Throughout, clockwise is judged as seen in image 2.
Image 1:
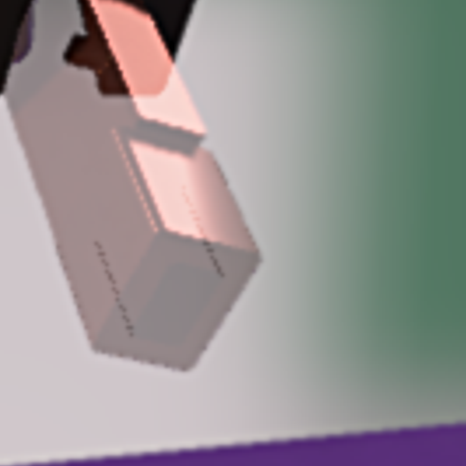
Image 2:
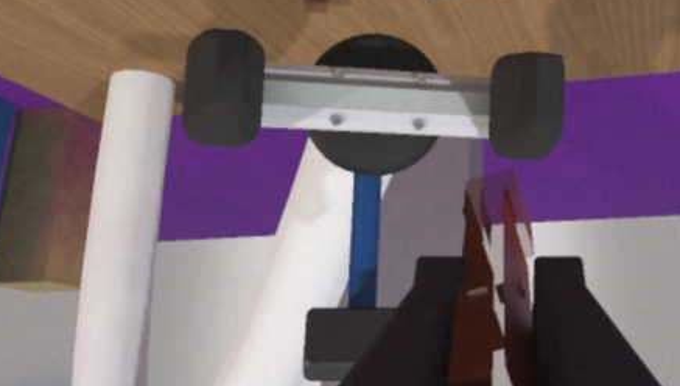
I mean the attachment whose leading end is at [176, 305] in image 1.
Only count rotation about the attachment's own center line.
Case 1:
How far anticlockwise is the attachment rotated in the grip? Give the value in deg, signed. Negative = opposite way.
17
